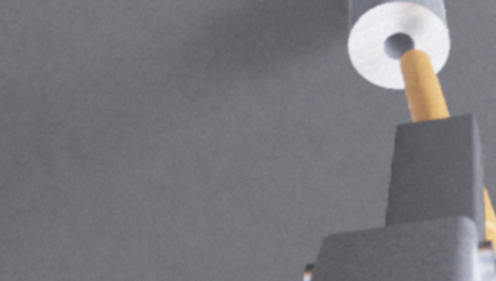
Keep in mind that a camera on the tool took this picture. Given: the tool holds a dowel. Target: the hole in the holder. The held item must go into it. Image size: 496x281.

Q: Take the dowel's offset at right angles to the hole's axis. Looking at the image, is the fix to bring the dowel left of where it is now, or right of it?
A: The fix is to bring it left.

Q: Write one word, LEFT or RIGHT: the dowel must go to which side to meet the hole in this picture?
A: LEFT

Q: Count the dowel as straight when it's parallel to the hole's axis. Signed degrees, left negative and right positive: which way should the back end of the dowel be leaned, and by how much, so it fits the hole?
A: -5°

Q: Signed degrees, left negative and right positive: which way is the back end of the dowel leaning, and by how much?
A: +5°

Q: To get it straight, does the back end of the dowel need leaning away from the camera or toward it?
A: Away from the camera

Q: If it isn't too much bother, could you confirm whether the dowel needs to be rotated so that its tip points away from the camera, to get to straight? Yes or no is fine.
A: No
